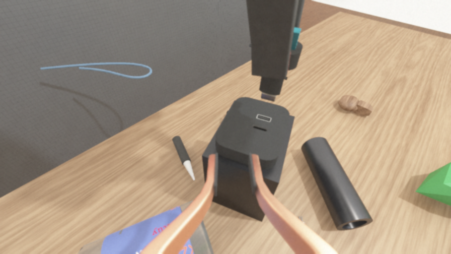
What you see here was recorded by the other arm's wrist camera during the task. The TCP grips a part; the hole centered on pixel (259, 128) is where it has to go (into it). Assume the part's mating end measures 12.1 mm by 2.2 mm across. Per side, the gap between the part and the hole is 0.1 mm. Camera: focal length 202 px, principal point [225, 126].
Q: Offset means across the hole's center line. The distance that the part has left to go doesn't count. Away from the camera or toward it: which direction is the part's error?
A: Away from the camera.
